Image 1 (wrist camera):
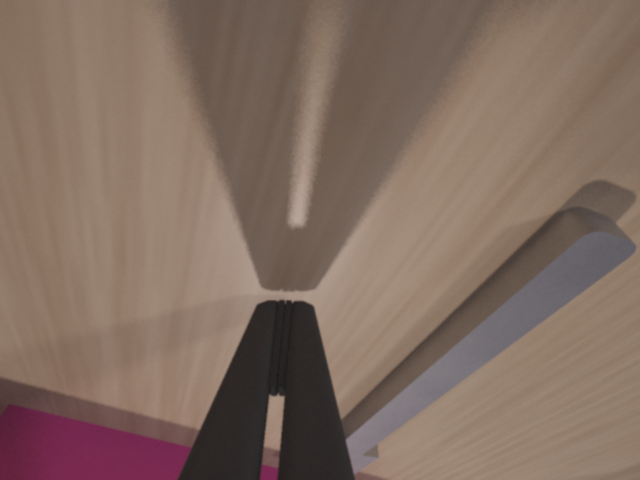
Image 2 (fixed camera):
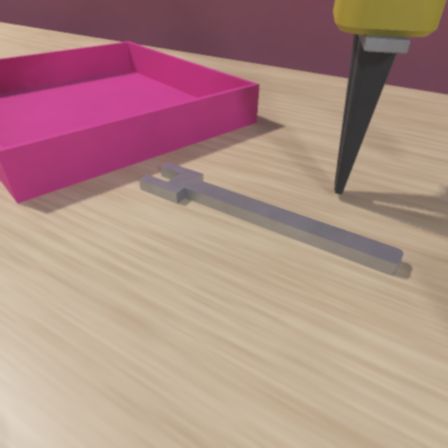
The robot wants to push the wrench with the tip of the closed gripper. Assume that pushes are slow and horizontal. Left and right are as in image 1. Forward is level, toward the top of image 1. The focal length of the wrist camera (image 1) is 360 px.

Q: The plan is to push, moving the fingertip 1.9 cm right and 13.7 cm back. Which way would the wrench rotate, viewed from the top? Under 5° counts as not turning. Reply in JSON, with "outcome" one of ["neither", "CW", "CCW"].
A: {"outcome": "CCW"}
